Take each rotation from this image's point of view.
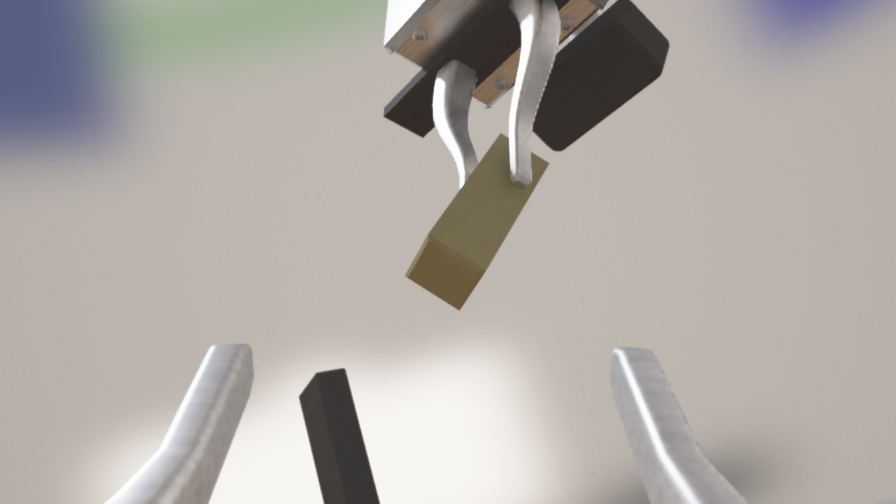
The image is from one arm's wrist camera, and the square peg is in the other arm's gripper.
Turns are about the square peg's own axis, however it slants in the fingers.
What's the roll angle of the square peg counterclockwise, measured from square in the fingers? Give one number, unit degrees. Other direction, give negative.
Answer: 16.3
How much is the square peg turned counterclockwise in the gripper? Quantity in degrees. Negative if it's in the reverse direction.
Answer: 16.3
